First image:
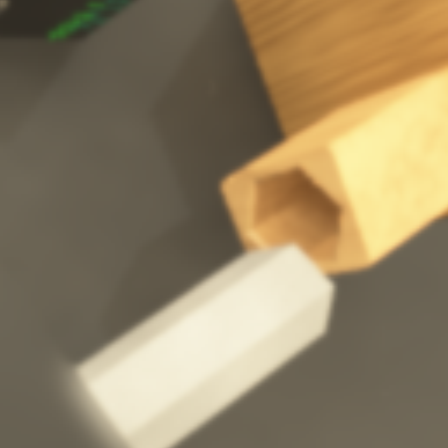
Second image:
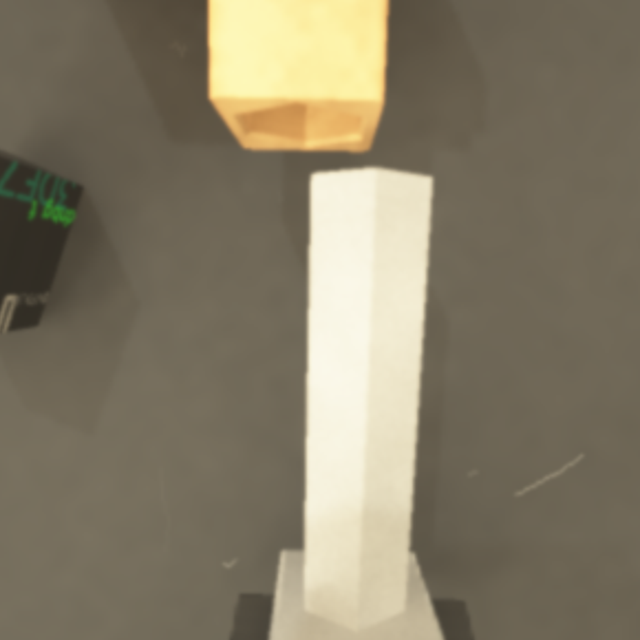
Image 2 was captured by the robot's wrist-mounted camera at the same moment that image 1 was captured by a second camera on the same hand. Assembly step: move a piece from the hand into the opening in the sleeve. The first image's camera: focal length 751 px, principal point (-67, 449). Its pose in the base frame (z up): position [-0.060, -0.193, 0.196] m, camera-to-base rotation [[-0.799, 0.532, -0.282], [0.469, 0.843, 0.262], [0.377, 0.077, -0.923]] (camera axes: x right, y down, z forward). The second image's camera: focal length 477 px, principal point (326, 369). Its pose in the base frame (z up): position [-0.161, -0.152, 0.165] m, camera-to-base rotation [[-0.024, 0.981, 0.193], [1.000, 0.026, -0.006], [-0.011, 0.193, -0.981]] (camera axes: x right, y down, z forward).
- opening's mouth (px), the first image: (291, 221)
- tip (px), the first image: (286, 291)
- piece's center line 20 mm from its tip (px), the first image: (217, 339)
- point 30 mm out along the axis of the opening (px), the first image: (187, 291)
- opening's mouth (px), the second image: (302, 128)
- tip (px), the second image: (368, 182)
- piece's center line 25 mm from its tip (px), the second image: (362, 330)
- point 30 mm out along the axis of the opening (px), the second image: (299, 308)
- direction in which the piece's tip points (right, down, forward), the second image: [0.02, -0.98, -0.19]
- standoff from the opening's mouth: 9 mm
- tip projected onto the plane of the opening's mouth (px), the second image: (370, 128)
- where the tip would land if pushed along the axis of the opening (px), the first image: (313, 271)
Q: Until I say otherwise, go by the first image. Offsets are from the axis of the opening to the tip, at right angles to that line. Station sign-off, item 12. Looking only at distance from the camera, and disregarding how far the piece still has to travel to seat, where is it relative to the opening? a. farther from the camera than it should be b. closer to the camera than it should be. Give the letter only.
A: a
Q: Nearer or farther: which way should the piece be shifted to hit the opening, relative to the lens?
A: Nearer
